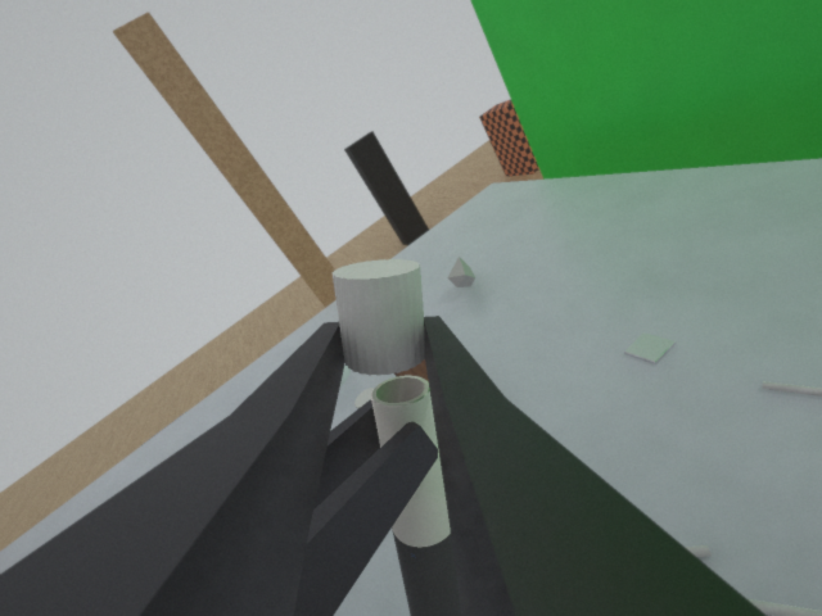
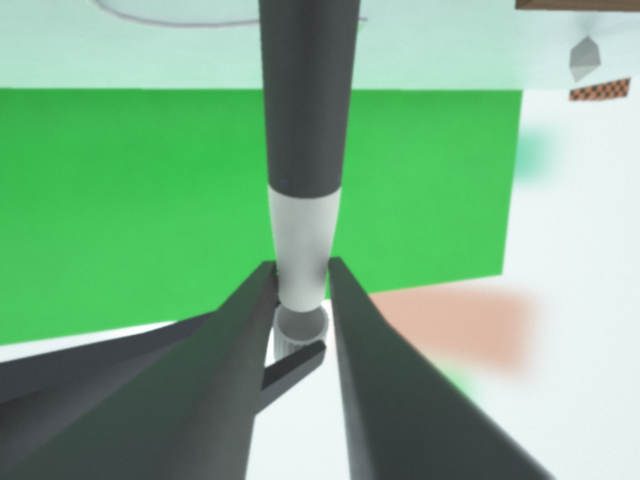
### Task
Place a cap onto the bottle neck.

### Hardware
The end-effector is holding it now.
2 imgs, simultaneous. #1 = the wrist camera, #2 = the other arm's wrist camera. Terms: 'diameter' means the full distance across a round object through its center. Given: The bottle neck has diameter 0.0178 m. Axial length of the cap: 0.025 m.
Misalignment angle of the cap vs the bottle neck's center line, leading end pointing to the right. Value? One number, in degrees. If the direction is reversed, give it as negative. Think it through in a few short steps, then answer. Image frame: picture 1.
Leading end at (385, 356)
20 mm back along its center line: (378, 288)
If it were straight, that would be at (373, 289)
The difference has a component of 5.3 px to the right
At about 3.73 px/mm, that's 5.3 / 3.73 = 1.4 mm
Its back end leans asin(1.4 / 20) = 4° that way, so its leading end points to the left
So: -4
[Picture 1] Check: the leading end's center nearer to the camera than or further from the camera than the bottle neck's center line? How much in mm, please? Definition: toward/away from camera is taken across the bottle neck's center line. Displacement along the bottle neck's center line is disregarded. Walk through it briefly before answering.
Picture 1: leading end at (385, 356), bottle neck at (400, 389)
Picture 2: leading end at (301, 319), bottle neck at (301, 294)
Let g be the gap along the axis, d the offset away from picture 1's camera, and s the offset to the right in picture 1
s ≈ -2.3 mm
In picture 1 it looks 9.9 mm out along the axis: 0.88 g + 0.48 d + 0.01 s = 9.9
In picture 2 it looks 0.1 mm across the axis (right is positive): 0.88 d - 0.47 s = 0.1
Solving: g = 11.9 mm, d = -1.1 mm
So: 1.1 mm nearer
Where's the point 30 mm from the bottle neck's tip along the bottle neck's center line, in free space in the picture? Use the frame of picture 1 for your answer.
(382, 293)
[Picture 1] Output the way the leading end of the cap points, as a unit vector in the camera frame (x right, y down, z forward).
[0.08, 0.95, 0.30]
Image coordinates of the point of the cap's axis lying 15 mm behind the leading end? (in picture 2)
(299, 339)
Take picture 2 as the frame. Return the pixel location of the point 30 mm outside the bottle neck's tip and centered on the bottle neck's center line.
(300, 340)
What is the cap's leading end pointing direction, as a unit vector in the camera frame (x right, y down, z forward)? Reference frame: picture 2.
[0.09, -0.75, -0.66]
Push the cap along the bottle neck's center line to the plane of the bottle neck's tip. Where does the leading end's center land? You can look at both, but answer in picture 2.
(301, 299)
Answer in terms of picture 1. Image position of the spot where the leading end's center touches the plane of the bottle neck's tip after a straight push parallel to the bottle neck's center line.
(392, 393)
